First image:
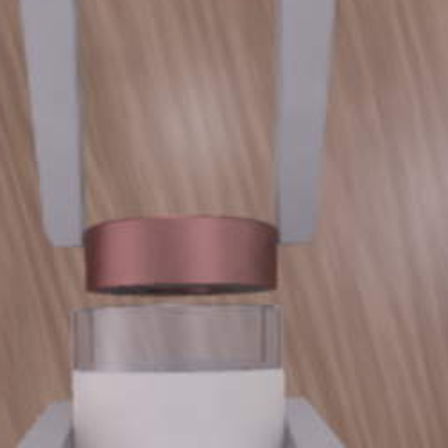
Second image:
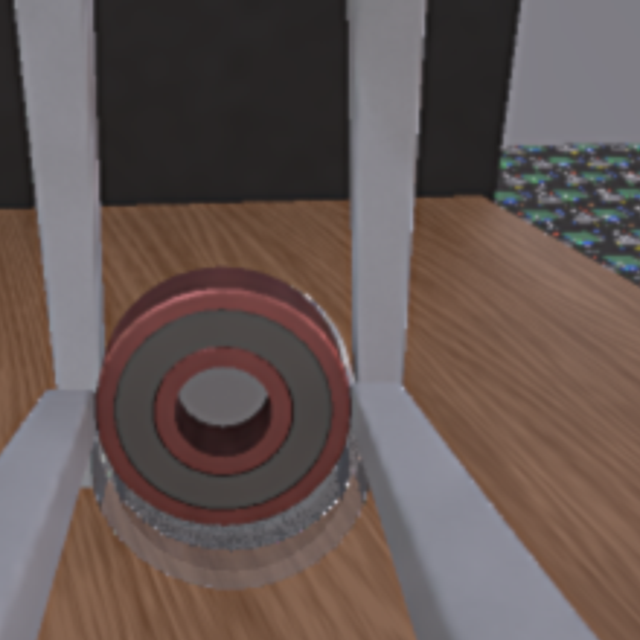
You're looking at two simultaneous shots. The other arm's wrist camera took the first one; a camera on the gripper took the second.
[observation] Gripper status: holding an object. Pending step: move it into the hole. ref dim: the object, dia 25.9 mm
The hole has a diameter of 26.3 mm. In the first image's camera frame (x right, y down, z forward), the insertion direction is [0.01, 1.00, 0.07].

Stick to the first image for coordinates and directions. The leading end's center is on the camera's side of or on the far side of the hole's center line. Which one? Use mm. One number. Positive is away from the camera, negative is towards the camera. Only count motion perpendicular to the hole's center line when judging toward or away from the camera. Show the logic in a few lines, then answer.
The first image: leading end at (181, 290), hole at (177, 308)
The second image: leading end at (222, 383), hole at (231, 467)
Let g be the gap along the axis, d the offset away from the first image's camera, and s the offset to the right in the first image
s ≈ 0.6 mm
In the first image it looks 2.5 mm out along the axis: 1.0 g - 0.04 d = 2.5
In the second image it looks -9.0 mm out along the axis: 0.44 g + 0.9 d + 0.01 s = -9.0
Solving: g = 2.1 mm, d = -11.0 mm
Answer: -11.0
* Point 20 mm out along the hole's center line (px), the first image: (175, 173)
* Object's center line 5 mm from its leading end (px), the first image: (181, 253)
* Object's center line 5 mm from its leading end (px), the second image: (223, 401)
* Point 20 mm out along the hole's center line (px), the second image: (233, 560)
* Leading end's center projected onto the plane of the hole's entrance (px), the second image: (222, 376)
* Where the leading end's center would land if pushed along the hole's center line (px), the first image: (181, 305)
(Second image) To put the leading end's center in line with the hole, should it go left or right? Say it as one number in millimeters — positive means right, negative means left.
0.8
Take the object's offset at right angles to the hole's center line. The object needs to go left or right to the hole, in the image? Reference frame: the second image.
Right
